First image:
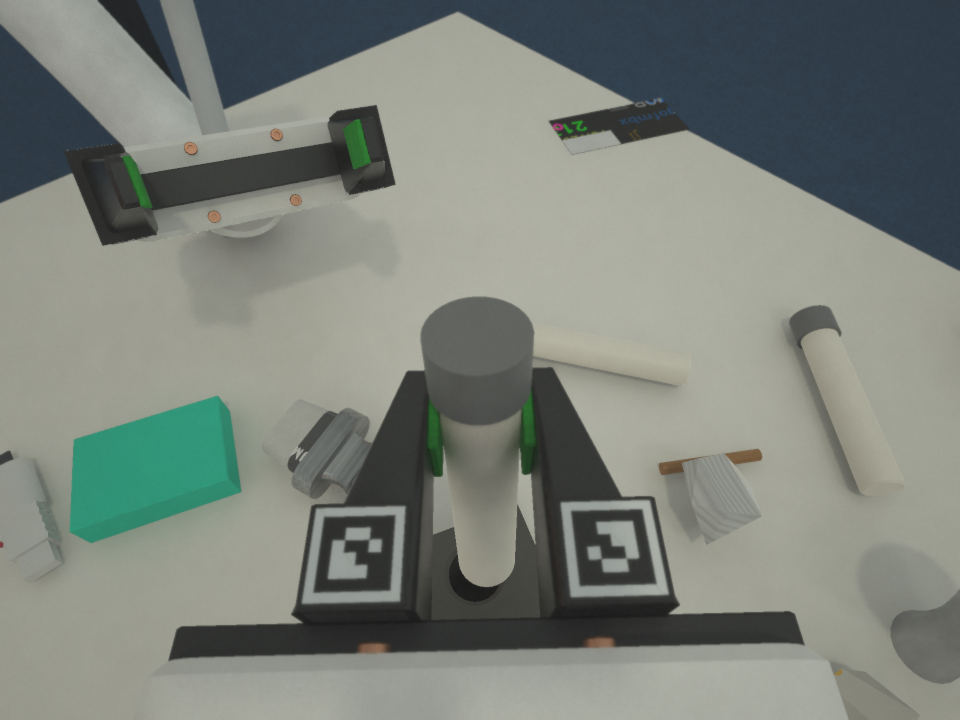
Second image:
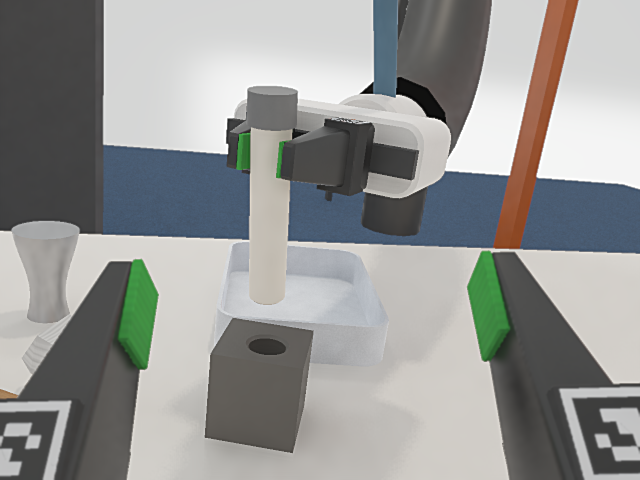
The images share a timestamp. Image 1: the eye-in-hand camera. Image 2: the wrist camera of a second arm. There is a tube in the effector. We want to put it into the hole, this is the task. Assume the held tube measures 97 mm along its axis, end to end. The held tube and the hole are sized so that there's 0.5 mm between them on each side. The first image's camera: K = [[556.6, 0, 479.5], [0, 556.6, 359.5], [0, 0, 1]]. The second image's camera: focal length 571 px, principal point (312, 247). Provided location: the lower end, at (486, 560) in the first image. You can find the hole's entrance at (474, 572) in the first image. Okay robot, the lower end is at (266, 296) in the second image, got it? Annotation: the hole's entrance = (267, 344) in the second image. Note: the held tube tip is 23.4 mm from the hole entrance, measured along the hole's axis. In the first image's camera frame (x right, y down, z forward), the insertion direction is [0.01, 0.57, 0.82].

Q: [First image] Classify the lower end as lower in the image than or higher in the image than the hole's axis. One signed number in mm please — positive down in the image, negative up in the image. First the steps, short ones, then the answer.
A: Lower end at (486, 560), hole at (474, 572)
Gap along the axis ≈ 23.4 mm
Pushed straight in, it lands at (487, 578)
Its miss has a component of 6.2 px down in the image
Scale that way ≈ 3.02 px/mm
Offset = 6.2 / 3.02 = 2.1 mm
=> 2.1
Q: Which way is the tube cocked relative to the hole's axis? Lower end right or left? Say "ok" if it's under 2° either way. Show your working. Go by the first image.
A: Lower end at (486, 560)
50 mm back along its center line: (483, 472)
If it were straight, that would be at (486, 501)
The difference has a component of 2.9 px left
At about 4.16 px/mm, that's 2.9 / 4.16 = 0.7 mm
Its tail end leans asin(0.7 / 50) = 1° that way, so its lower end points right
=> ok
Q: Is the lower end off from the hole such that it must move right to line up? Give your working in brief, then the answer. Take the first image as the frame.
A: Lower end at (486, 560), hole at (474, 572)
Gap along the axis ≈ 23.4 mm
Pushed straight in, it lands at (487, 578)
Its miss has a component of 12.1 px right
Scale that way ≈ 2.89 px/mm
Offset = 12.1 / 2.89 = 4.2 mm
=> no
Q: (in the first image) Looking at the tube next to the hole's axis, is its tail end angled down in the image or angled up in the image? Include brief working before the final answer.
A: Lower end at (486, 560)
50 mm back along its center line: (483, 472)
If it were straight, that would be at (486, 501)
The difference has a component of 29.1 px up in the image
At about 3.95 px/mm, that's 29.1 / 3.95 = 7.4 mm
Its tail end leans asin(7.4 / 50) = 9° that way, so its lower end points down in the image
=> up
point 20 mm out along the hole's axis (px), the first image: (473, 556)
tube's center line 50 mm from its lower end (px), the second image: (269, 199)
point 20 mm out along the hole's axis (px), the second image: (271, 306)
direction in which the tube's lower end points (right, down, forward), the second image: [-0.06, 0.90, 0.43]
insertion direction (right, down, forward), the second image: [-0.12, 0.95, 0.30]
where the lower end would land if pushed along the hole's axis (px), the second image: (262, 340)
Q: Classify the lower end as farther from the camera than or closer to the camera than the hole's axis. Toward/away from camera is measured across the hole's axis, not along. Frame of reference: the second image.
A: farther
